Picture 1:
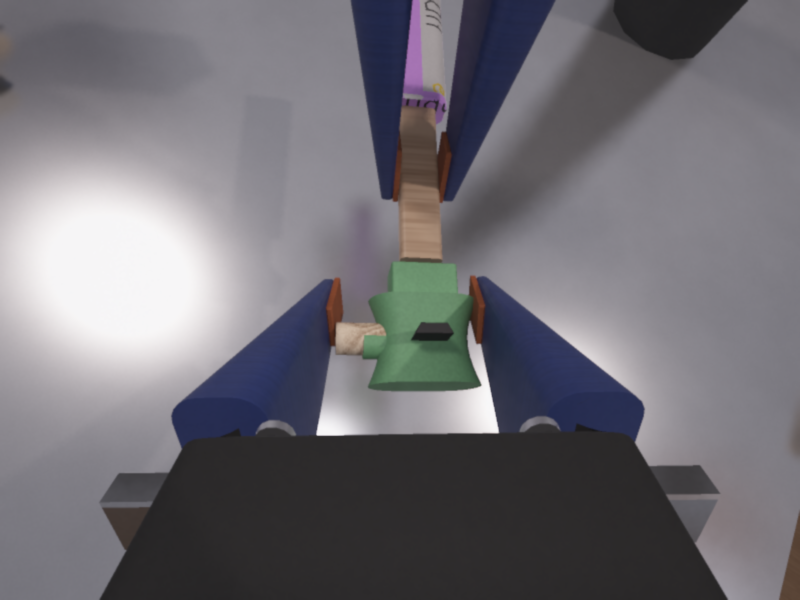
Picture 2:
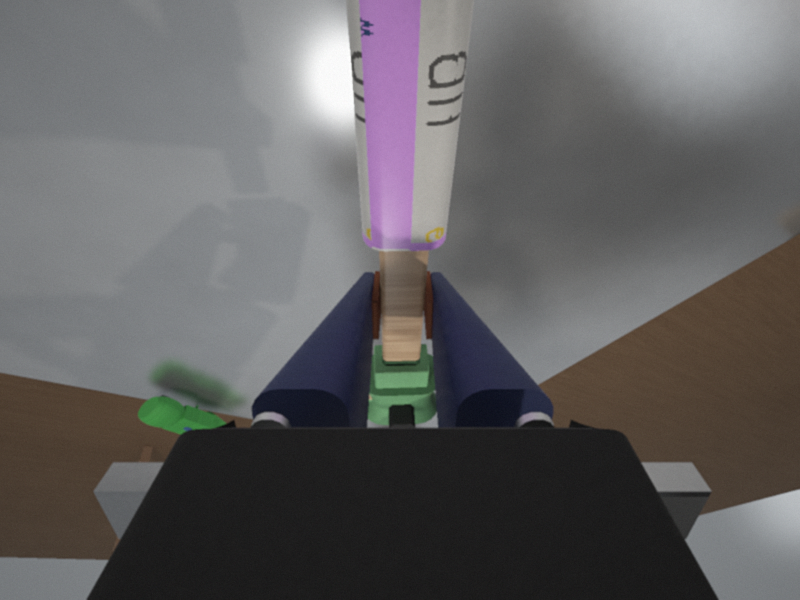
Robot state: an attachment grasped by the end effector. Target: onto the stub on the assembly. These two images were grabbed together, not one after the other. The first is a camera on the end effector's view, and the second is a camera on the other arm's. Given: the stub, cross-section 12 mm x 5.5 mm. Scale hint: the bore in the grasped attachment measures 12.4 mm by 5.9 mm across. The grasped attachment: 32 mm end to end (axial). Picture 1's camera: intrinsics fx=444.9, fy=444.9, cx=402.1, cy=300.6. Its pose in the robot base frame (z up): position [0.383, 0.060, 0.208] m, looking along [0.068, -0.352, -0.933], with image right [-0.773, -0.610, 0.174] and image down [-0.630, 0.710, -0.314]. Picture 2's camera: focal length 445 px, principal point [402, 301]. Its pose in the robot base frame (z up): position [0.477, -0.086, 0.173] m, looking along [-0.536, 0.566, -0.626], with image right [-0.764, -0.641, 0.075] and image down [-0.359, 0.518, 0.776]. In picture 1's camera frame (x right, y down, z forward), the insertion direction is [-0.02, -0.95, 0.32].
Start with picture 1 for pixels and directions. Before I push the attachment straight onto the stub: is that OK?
Yes. It's lined up and straight, so push it straight on.
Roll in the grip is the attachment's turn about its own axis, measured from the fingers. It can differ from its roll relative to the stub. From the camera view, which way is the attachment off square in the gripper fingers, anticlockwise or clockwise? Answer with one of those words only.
clockwise
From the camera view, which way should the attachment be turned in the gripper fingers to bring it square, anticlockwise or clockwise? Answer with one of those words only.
anticlockwise
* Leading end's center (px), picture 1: [421, 270]
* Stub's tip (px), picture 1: [420, 261]
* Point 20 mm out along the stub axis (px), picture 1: [422, 330]
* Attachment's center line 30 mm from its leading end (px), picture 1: [424, 377]
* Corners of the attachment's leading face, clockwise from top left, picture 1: [391, 260], [456, 263], [447, 278], [387, 276]
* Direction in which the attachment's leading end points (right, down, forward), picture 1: [-0.02, -0.95, 0.33]
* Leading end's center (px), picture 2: [401, 358]
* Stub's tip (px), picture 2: [401, 353]
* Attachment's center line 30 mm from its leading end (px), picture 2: [400, 400]
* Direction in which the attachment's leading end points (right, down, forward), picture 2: [0.01, -0.64, -0.77]
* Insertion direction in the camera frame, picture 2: [0.02, -0.63, -0.77]
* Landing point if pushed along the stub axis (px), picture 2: [401, 353]
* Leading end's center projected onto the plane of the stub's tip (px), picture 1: [420, 261]
